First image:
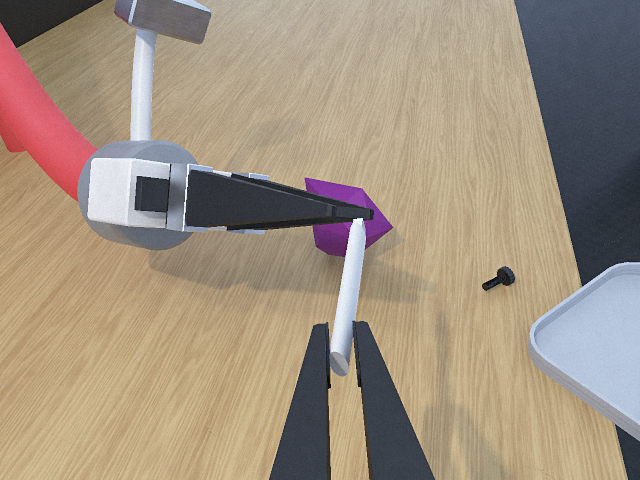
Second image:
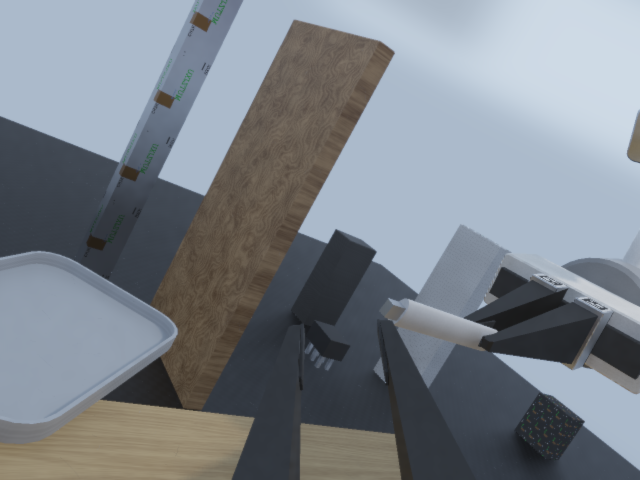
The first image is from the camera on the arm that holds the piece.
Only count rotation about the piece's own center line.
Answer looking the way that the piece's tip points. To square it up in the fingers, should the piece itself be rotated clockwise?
Yes
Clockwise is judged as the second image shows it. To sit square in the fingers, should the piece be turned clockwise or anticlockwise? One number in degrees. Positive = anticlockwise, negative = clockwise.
11
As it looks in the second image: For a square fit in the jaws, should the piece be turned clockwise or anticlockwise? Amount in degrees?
Anticlockwise, 11°
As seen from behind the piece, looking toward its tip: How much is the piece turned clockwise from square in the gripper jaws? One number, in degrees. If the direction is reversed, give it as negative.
-11
